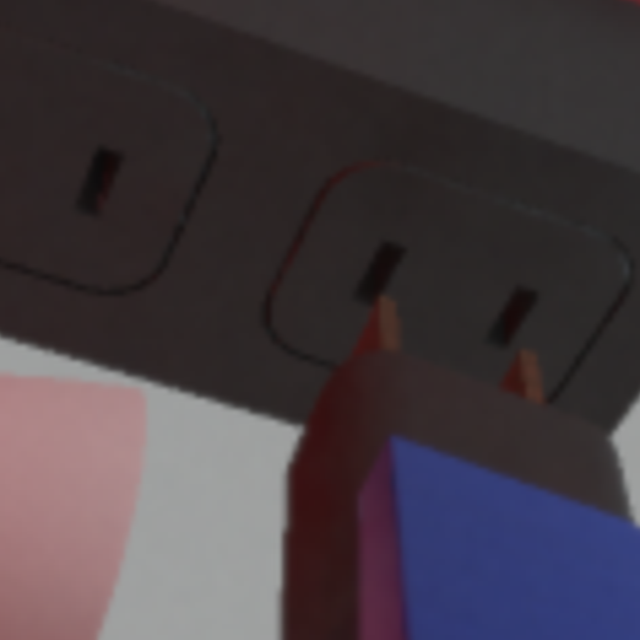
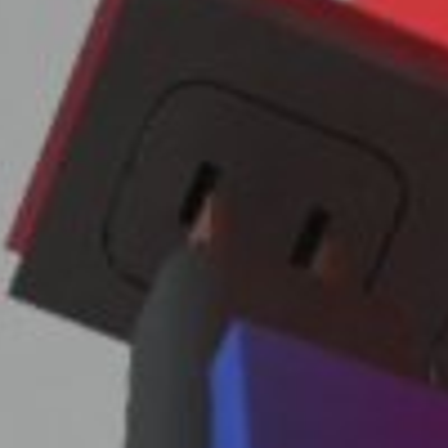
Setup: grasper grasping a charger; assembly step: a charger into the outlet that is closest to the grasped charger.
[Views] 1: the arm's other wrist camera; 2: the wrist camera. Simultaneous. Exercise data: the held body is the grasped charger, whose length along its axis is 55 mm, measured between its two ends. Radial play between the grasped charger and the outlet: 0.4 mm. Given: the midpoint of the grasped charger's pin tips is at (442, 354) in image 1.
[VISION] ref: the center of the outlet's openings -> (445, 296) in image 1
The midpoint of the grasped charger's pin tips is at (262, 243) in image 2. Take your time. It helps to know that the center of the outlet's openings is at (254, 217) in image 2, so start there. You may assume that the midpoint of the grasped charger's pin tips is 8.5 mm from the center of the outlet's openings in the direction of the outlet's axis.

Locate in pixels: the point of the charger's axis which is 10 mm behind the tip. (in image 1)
(447, 411)
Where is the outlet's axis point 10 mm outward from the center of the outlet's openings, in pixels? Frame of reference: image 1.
(449, 372)
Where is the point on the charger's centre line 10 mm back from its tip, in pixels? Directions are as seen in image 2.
(265, 291)
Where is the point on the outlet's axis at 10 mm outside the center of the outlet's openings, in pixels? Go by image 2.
(257, 239)
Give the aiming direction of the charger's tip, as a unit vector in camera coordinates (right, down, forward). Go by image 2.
[0.01, -0.56, 0.83]
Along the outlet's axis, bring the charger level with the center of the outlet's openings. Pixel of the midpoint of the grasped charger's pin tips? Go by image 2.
(259, 224)
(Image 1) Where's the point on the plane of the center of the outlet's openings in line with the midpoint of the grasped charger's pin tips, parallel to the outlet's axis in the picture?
(439, 289)
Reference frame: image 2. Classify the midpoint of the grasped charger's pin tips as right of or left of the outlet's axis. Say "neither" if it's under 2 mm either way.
neither
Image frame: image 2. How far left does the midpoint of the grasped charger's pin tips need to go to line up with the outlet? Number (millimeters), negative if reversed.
0.6
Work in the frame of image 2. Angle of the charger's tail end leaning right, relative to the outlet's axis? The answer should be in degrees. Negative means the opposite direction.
0
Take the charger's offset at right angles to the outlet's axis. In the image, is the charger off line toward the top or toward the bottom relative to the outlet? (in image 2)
Toward the bottom
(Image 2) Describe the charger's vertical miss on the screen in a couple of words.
Too far down
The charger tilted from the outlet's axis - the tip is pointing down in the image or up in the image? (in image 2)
Up
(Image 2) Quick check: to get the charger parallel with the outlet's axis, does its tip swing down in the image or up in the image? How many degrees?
14 deg down
